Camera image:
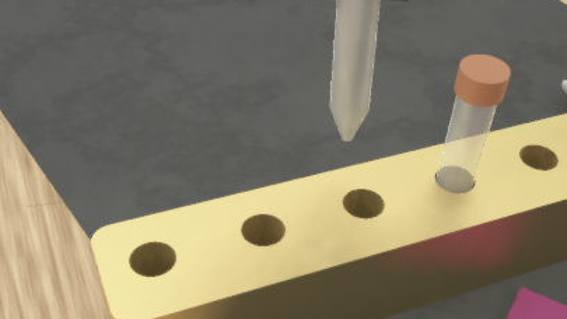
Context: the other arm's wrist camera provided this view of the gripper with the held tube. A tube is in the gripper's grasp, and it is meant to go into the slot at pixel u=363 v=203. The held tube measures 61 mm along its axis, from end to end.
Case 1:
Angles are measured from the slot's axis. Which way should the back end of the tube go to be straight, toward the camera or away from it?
Toward the camera, by 10.6°.
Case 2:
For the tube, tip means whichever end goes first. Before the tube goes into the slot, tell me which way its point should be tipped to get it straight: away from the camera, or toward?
Away
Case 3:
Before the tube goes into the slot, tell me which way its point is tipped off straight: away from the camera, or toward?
Toward
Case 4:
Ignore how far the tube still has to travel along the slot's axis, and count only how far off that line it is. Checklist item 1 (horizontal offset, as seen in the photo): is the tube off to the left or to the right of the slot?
Left
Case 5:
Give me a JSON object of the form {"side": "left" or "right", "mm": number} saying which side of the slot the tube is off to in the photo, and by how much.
{"side": "left", "mm": 6}
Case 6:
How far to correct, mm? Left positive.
-6 mm
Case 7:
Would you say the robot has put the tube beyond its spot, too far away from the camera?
Yes
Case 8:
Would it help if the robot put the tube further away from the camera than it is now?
No
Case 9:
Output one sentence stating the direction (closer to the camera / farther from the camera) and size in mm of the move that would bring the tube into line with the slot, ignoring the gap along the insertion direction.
Move it 12 mm closer to the camera.
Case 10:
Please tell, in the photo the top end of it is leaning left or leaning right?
left
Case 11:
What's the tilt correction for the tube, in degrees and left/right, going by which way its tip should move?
1.7° left
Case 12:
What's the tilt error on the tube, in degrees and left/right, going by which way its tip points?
1.7° right
